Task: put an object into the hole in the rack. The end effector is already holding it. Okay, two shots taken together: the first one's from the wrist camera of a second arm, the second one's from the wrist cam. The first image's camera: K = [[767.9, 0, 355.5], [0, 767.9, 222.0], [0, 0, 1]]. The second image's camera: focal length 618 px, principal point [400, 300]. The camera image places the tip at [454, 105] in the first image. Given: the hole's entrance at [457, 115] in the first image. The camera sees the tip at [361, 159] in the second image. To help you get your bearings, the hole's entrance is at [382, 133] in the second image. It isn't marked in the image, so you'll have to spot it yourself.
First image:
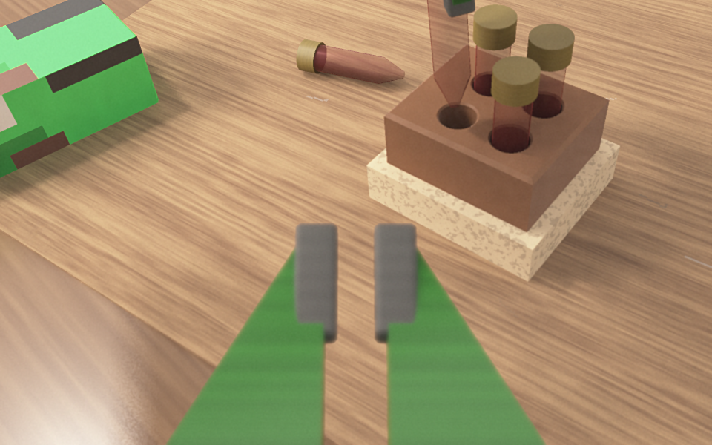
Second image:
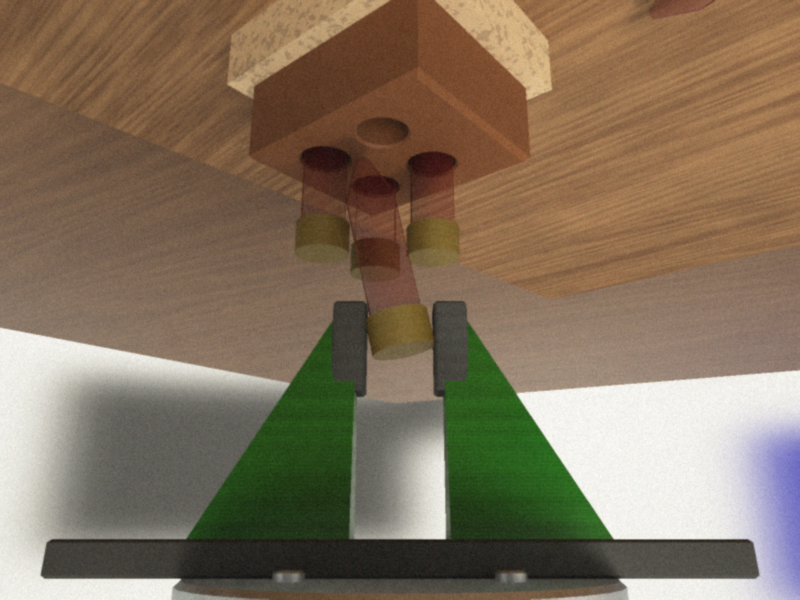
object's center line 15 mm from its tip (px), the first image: [451, 57]
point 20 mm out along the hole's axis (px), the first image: [459, 60]
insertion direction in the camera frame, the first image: [0.08, 0.67, 0.74]
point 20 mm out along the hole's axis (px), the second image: [381, 216]
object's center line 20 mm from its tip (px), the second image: [380, 243]
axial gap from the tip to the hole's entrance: 7.8 mm
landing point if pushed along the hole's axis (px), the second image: [362, 127]
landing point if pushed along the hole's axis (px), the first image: [454, 126]
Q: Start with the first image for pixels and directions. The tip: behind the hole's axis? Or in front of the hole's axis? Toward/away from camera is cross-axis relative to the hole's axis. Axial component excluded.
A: in front
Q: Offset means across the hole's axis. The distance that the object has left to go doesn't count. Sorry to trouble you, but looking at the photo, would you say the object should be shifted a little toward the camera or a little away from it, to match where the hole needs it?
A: away
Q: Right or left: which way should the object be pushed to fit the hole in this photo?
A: It should be pushed to the right.
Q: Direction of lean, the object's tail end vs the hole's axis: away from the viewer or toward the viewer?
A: away
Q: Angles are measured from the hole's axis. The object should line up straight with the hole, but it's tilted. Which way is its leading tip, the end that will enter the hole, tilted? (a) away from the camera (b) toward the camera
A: b
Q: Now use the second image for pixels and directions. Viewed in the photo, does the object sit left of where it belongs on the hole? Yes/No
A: Yes
